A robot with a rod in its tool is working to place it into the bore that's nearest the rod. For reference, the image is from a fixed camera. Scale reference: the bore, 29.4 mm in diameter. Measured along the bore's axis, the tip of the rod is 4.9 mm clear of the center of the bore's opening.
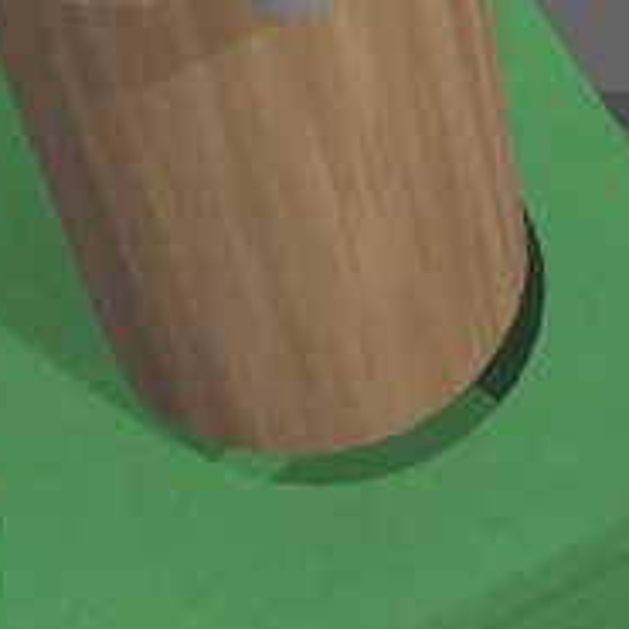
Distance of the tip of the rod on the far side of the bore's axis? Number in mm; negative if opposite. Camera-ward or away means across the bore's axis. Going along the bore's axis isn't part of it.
-1
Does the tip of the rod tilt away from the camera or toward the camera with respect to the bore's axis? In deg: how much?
0.8° toward
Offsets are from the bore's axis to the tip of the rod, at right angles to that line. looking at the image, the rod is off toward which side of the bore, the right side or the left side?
the left side
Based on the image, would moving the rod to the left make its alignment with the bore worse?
Yes
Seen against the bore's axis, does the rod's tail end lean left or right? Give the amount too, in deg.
2.3° left
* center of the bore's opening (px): (326, 289)
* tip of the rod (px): (309, 261)
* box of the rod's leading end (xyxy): [94, 77, 525, 454]
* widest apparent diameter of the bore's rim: 438 px
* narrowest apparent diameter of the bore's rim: 378 px
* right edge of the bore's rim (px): (541, 251)
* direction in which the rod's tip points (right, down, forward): [0.07, 0.38, 0.92]
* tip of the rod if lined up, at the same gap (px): (319, 251)
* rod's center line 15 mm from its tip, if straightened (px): (286, 135)
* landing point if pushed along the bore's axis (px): (316, 300)
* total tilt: 2.5°
